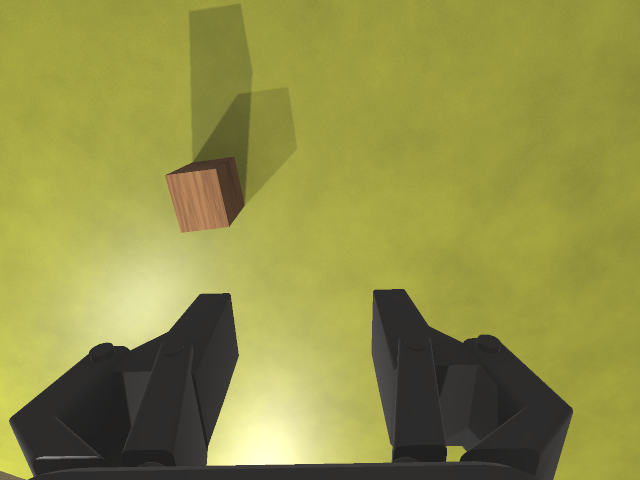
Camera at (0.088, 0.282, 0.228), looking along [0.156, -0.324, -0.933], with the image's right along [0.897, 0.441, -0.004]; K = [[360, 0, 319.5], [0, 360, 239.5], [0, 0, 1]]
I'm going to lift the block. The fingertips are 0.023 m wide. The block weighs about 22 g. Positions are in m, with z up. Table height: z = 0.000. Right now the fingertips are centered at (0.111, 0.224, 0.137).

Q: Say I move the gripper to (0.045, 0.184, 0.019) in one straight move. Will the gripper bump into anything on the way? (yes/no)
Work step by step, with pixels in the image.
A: Path of the gripper's tip: (303, 324) to (187, 222)
Height above the table: 0.137 m to 0.019 m
After 0.120 m, a finger hits the block at (231, 223).
Answer: yes

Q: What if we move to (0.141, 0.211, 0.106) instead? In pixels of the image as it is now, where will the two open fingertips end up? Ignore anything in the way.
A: (308, 334) and (410, 331)

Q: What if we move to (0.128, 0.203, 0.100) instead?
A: (275, 327) and (372, 325)

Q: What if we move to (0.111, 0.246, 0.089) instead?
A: (281, 215) and (383, 212)

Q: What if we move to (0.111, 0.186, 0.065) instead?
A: (239, 300) and (318, 298)

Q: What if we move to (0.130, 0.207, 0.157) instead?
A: (259, 443) and (411, 441)

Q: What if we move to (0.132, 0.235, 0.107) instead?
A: (315, 278) and (424, 276)

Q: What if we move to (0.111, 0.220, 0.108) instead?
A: (248, 289) and (356, 287)

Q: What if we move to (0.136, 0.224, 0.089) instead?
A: (313, 283) and (408, 281)
